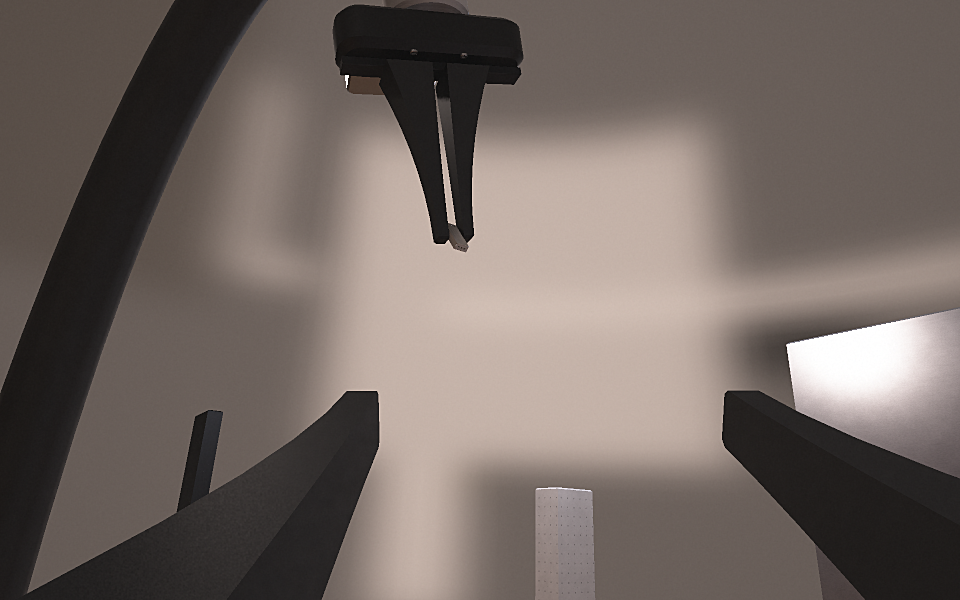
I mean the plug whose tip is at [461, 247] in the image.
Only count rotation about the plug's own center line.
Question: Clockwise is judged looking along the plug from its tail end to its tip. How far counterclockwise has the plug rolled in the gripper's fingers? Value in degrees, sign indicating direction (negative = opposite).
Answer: +20.6
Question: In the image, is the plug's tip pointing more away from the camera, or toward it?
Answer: toward
